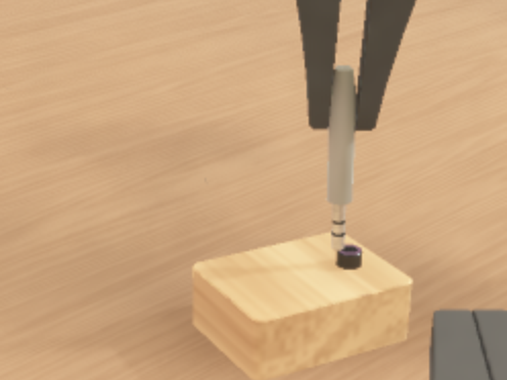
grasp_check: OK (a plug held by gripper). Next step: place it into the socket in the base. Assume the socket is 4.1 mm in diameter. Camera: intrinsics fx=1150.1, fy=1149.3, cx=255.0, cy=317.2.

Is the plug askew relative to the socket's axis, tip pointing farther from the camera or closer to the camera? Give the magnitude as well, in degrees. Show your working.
If it were straight, the plug would be seen about 65° from end-on
It's seen about 63° from end-on
Its back end leans 65 - 63 = 2° closer to the camera, so its tip points farther from the camera
Final answer: Farther, 2 degrees

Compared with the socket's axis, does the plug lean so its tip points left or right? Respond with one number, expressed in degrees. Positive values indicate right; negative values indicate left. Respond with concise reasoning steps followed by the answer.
Tip at (337, 248)
30 mm back along its center line: (341, 140)
If it were straight, that would be at (344, 138)
The difference has a component of 2.7 px left
At about 4.07 px/mm, that's 2.7 / 4.07 = 0.7 mm
Its back end leans asin(0.7 / 30) = 1° that way, so its tip points right
Final answer: 1
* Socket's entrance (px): (349, 249)

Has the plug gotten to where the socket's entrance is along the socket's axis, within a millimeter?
Yes
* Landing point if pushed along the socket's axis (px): (337, 249)
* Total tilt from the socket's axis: 2 degrees
